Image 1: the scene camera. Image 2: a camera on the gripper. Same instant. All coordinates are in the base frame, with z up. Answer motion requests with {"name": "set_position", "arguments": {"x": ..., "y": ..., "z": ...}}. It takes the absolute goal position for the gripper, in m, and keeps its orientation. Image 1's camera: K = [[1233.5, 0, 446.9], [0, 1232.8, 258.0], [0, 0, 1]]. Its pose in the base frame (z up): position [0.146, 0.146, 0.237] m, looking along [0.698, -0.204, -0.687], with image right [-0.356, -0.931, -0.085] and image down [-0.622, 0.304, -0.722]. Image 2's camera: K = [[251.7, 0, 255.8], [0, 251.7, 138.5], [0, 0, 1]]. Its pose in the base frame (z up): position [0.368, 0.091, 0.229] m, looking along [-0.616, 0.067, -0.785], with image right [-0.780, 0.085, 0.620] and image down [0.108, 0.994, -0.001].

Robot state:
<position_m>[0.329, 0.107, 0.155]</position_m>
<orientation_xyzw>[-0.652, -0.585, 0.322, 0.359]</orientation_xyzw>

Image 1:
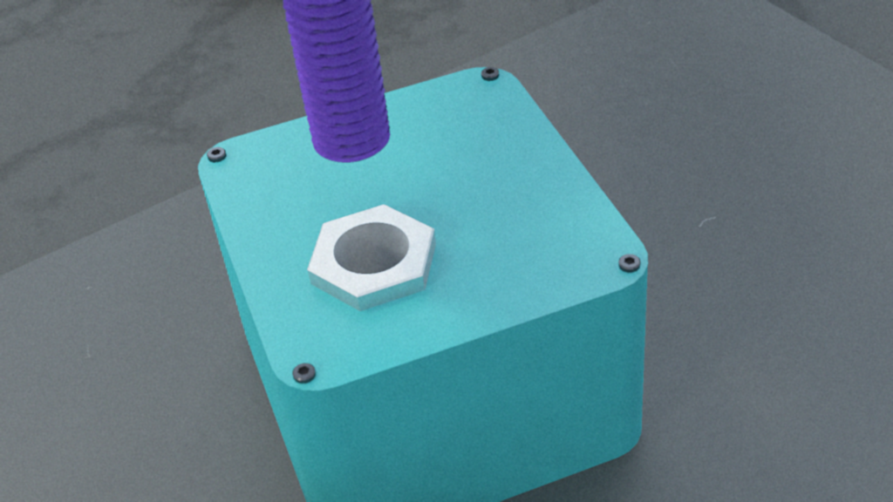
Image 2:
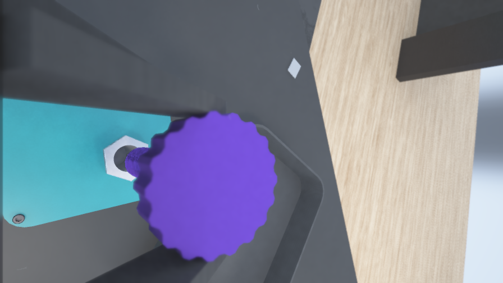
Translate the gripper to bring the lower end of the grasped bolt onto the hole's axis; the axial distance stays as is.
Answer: {"name": "set_position", "arguments": {"x": 0.329, "y": 0.107, "z": 0.155}}
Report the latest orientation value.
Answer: [-0.652, -0.585, 0.322, 0.359]
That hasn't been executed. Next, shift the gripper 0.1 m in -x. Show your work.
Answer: Now at [0.329, 0.107, 0.155]
Move by [-0.100, 0.000, 0.000]
x: 0.329 - 0.100 = 0.229
y: 0.107 + 0.000 = 0.107
z: 0.155 + 0.000 = 0.155
Answer: {"name": "set_position", "arguments": {"x": 0.229, "y": 0.107, "z": 0.155}}
